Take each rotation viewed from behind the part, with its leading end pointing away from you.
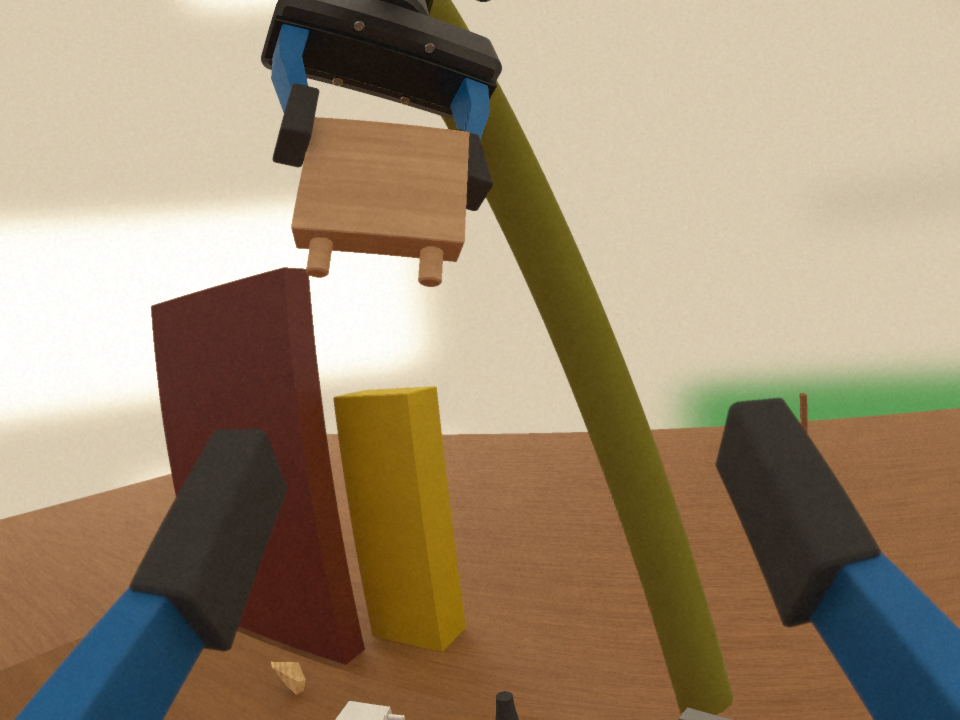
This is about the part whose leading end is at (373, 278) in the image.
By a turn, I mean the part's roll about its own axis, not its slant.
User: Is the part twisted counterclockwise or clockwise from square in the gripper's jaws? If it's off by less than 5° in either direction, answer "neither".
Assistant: Clockwise
